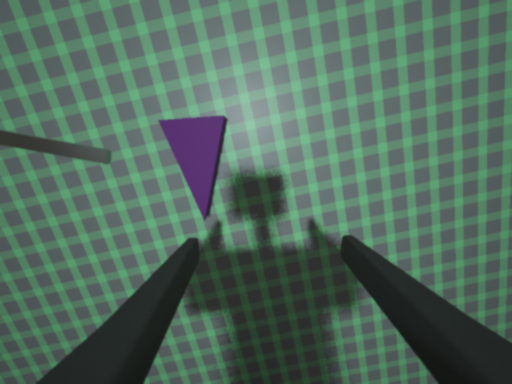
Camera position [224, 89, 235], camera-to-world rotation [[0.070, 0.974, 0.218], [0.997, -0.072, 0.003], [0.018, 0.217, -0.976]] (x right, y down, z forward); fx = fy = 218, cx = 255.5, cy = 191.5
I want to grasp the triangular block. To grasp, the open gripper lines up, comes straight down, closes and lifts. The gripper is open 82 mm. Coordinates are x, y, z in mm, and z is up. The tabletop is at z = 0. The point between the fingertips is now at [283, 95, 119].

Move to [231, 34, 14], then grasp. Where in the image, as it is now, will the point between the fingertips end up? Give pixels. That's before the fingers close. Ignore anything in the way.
[197, 154]

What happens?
It's held firmly, and lifts cleanly.
